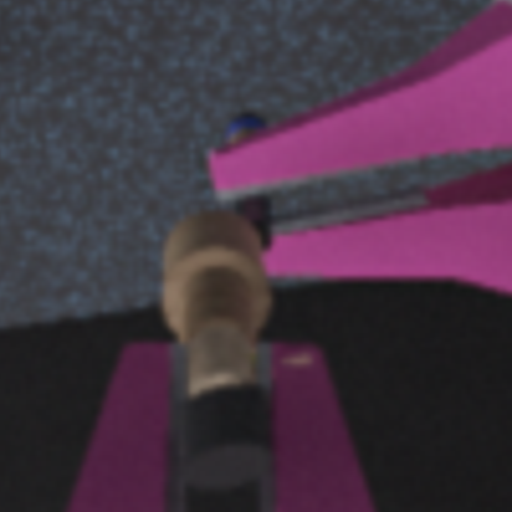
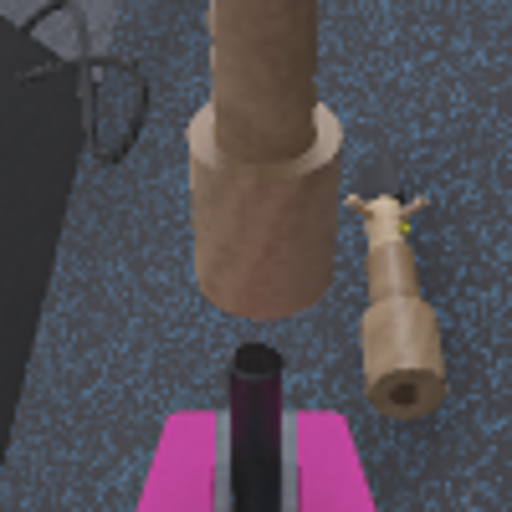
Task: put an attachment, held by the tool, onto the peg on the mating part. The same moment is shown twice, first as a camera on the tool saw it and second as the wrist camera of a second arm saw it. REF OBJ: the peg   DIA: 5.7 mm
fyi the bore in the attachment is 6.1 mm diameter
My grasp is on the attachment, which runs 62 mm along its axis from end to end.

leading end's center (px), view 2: [265, 273]
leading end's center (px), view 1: [213, 254]
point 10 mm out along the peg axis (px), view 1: [257, 263]
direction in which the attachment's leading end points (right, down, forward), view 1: [-0.02, -0.42, 0.91]
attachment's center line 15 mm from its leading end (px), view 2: [264, 153]
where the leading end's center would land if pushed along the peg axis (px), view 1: [214, 240]
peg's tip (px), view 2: [255, 358]
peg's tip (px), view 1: [255, 239]

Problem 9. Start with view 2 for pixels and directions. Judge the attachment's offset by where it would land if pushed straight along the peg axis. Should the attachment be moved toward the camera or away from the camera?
toward the camera

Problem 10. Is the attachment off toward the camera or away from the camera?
away from the camera
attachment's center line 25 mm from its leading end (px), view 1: [218, 322]
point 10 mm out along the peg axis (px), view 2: [255, 284]
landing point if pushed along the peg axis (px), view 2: [265, 318]

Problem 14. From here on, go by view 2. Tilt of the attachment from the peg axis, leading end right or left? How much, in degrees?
0.3 deg right
